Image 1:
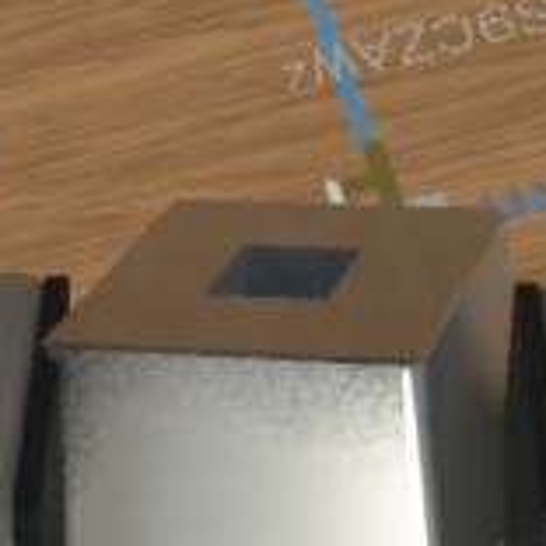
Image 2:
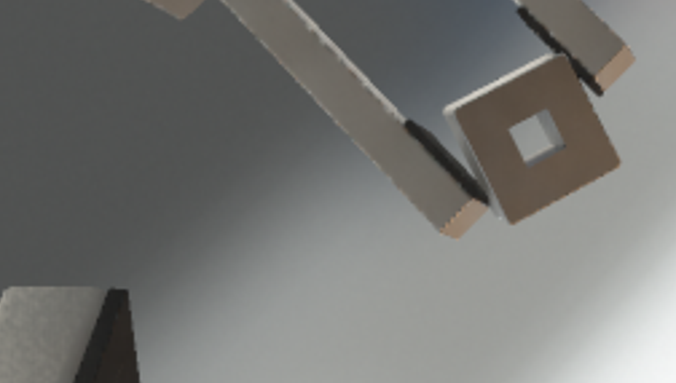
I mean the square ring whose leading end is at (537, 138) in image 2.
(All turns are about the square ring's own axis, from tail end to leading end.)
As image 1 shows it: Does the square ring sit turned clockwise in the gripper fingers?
Yes
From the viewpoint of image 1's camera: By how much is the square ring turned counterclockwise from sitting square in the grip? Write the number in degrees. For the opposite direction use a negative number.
-18
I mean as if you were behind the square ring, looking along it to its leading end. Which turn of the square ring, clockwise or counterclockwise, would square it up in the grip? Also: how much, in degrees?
Clockwise, 18 degrees
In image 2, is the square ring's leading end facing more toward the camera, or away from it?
Toward
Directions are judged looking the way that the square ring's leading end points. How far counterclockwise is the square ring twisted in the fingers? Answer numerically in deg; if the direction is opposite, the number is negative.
18
